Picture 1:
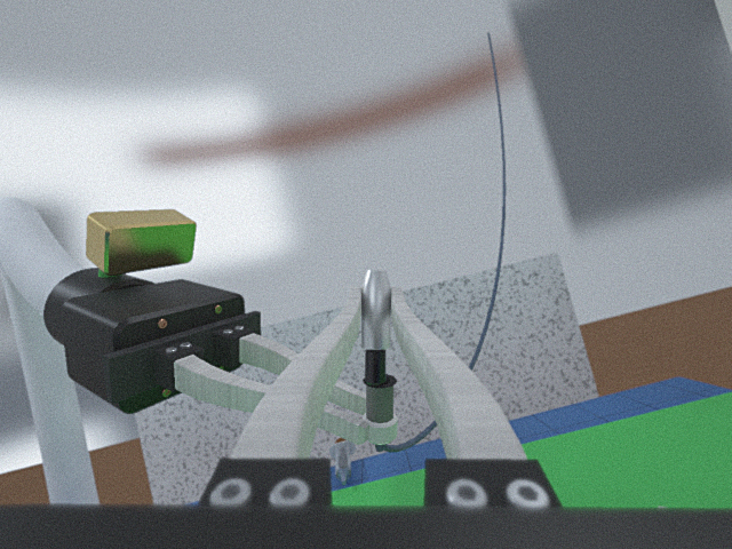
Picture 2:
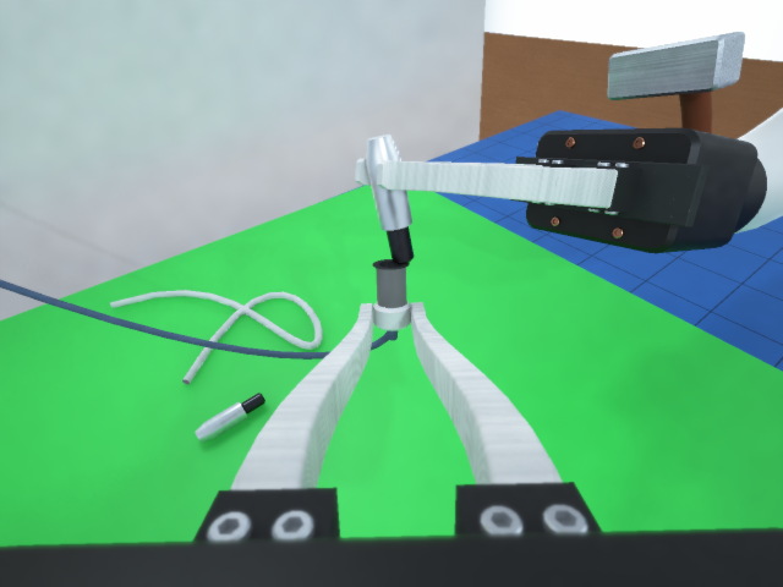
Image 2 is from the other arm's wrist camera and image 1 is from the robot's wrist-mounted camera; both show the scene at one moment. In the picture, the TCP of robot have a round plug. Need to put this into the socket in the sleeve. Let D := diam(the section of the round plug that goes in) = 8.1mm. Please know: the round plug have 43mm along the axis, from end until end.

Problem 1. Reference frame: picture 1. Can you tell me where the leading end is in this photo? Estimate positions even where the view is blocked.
[375, 383]
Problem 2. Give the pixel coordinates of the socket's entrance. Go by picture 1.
[379, 380]
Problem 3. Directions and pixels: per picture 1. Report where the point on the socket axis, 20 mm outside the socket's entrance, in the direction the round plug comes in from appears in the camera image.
[379, 332]
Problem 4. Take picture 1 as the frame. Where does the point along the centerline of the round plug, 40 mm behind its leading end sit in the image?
[376, 279]
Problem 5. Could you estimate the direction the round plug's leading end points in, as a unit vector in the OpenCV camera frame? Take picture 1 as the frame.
[-0.01, 1.00, -0.02]
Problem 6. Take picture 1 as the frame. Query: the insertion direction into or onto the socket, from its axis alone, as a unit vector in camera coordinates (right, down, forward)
[0.01, 0.99, 0.17]
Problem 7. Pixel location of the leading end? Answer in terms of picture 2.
[403, 261]
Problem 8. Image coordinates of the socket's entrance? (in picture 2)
[390, 264]
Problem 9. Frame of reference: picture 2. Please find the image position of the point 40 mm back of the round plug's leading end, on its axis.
[381, 148]
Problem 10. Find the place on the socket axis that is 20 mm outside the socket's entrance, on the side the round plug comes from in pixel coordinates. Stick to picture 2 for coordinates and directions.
[389, 208]
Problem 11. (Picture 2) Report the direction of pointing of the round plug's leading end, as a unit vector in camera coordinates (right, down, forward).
[0.20, 0.88, 0.43]
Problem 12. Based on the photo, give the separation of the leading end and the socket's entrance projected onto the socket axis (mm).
1 mm
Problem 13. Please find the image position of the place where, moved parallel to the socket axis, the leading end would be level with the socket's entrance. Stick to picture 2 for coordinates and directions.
[403, 263]
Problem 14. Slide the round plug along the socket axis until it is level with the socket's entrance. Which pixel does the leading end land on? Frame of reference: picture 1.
[375, 385]
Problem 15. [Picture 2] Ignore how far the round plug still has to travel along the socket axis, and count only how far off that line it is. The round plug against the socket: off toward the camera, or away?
away
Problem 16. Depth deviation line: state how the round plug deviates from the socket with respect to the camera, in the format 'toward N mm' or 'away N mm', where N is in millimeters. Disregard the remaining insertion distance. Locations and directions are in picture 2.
away 1 mm
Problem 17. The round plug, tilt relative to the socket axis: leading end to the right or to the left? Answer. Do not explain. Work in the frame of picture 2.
right
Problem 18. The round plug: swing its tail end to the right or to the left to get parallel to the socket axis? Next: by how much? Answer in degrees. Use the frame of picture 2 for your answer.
right, 10°
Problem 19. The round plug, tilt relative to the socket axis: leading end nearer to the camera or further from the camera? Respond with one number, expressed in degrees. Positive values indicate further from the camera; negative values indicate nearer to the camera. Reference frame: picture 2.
5
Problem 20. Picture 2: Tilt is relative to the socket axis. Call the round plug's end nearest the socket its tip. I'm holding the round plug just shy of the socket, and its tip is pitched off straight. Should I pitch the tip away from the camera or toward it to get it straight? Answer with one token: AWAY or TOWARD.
TOWARD
